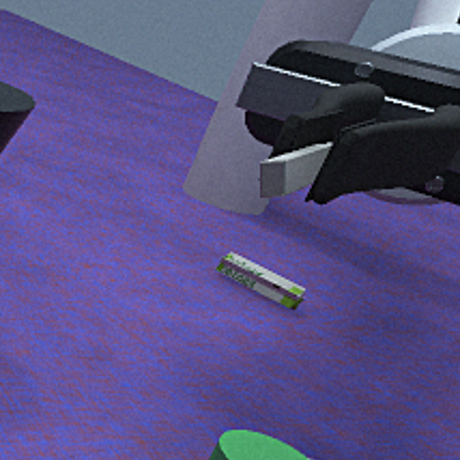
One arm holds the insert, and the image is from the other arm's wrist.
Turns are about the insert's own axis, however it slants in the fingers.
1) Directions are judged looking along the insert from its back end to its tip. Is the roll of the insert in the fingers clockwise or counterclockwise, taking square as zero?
clockwise
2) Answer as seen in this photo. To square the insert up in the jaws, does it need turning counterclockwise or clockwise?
clockwise
